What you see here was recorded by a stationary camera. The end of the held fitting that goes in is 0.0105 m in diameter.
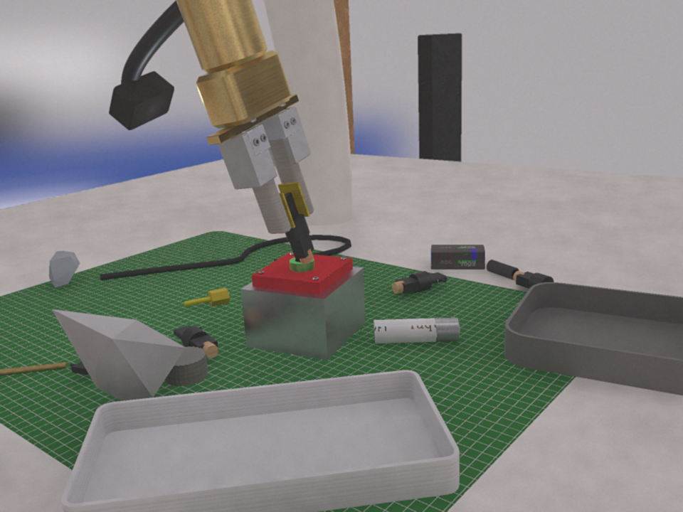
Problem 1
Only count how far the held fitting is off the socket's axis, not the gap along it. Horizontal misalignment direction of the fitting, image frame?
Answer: right

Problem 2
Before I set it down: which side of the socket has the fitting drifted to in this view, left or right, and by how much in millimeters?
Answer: Right, 4 millimeters

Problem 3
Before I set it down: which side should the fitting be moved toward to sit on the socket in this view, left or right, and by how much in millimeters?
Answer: Left, 4 millimeters

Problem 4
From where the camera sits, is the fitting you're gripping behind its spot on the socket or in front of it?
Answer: In front

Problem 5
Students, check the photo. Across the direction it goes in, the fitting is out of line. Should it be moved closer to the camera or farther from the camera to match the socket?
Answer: Farther

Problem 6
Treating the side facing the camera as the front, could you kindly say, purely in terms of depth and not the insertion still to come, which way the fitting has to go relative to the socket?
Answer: Toward the back

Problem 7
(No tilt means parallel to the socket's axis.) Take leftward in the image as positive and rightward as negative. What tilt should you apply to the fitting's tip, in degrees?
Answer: 14°

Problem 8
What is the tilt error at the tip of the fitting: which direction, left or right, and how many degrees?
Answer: Right, 14°
